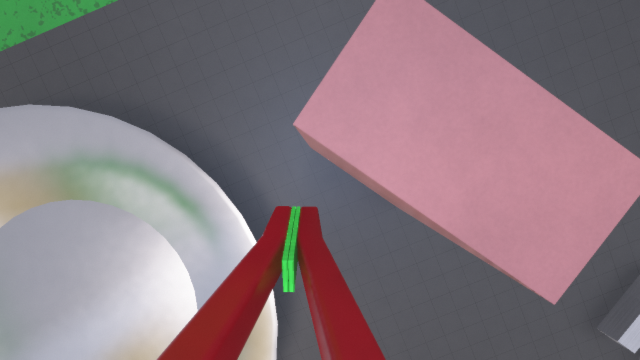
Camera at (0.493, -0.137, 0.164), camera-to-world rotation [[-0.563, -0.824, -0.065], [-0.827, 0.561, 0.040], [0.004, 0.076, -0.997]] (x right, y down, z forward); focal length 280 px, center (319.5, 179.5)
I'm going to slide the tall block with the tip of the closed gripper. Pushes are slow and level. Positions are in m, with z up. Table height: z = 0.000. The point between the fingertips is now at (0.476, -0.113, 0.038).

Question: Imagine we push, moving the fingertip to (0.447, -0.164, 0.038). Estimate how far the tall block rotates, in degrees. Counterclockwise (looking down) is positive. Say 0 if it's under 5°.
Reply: 19

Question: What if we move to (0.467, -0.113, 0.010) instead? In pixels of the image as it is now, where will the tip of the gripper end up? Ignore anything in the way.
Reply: (309, 220)

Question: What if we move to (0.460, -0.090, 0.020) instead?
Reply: (281, 259)

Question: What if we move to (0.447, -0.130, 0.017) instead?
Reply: (357, 236)
